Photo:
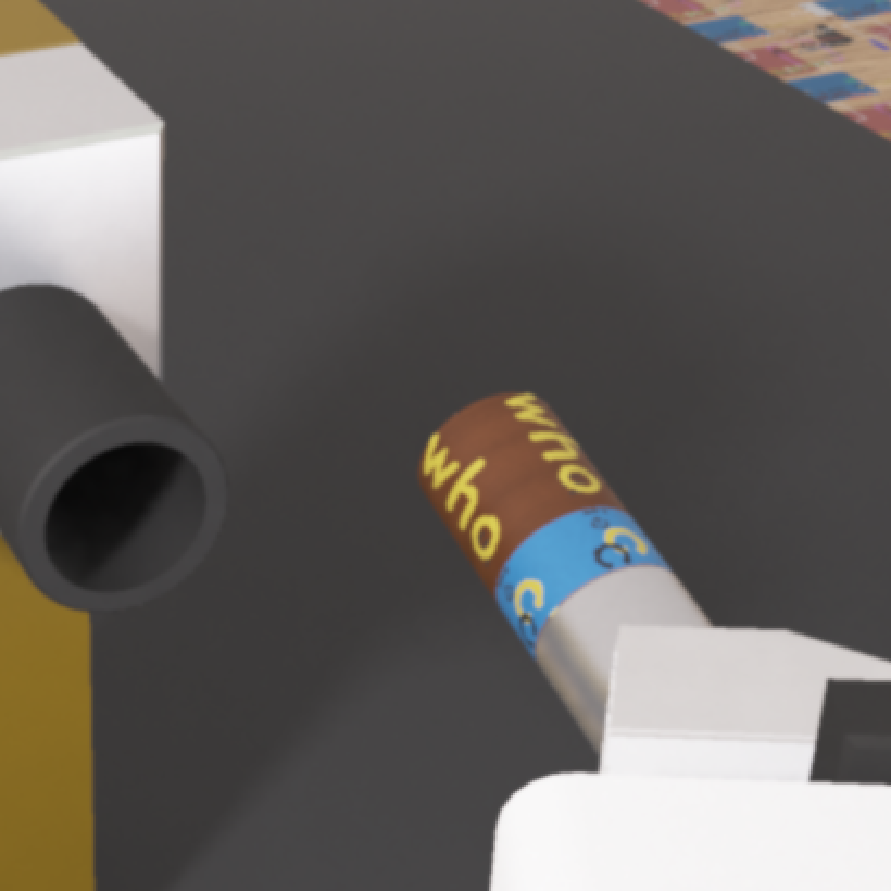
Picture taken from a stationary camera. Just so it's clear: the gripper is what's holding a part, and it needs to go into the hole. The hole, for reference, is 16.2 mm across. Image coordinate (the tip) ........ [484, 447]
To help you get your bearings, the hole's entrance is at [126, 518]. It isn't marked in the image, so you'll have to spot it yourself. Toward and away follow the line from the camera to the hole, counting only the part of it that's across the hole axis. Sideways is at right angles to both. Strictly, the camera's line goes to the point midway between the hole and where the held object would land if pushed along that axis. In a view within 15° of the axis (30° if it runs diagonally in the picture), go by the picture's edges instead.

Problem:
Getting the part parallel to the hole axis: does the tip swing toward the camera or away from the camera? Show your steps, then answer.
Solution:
If it were straight, the part would be seen about 43° from end-on
It's seen about 52° from end-on
Its back end leans 52 - 43 = 9° away from the camera, so its tip points toward the camera
Answer: away
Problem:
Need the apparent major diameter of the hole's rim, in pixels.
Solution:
173 px
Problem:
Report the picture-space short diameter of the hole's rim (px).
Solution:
135 px
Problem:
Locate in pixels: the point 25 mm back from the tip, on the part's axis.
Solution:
[614, 631]
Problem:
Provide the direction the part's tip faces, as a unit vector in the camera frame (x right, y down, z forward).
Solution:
[-0.32, -0.65, 0.69]
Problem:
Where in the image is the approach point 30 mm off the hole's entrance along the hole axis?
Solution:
[260, 701]
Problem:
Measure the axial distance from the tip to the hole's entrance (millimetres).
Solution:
3.3 mm
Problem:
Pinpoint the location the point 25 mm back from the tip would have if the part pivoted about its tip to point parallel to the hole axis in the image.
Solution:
[626, 585]
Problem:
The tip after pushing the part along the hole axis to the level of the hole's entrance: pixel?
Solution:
[467, 431]
